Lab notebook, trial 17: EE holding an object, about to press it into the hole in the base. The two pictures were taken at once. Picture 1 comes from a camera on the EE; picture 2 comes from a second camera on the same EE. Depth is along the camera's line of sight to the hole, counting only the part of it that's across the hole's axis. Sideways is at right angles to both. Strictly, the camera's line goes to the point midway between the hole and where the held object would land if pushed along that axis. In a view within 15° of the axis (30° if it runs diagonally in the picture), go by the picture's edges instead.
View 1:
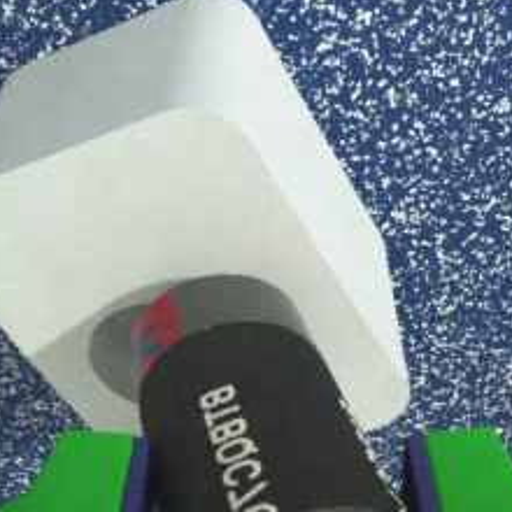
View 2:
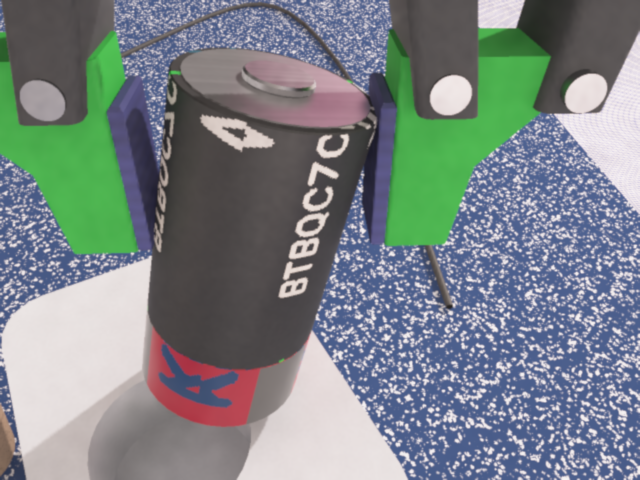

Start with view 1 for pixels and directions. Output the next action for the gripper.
Tilt the object's tail end 11.9° to the left and 11.7° away from the viewer, pivoting on its leading end. Shift the object 0.69 cm to the left and 1.12 cm away from the viewer. Then push it straight in.
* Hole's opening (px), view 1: (170, 361)
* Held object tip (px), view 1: (218, 346)
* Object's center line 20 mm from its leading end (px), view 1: (246, 428)
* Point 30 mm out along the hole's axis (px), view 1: (151, 508)
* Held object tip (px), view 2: (221, 363)
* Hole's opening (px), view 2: (171, 440)
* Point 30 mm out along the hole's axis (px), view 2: (130, 332)
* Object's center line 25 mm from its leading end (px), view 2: (245, 246)
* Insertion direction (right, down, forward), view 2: [-0.02, 0.71, 0.71]
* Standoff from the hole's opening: 0.64 cm
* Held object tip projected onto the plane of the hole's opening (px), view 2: (225, 383)
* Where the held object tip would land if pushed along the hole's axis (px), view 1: (220, 317)
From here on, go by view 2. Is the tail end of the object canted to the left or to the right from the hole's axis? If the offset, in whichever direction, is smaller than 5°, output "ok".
Right
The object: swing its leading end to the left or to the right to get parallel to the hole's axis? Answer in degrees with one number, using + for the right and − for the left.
15.8
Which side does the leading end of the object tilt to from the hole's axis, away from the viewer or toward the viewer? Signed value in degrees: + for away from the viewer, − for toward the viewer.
-5.2
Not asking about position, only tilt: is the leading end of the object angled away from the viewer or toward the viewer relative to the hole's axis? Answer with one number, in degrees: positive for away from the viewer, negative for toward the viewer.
-5.2
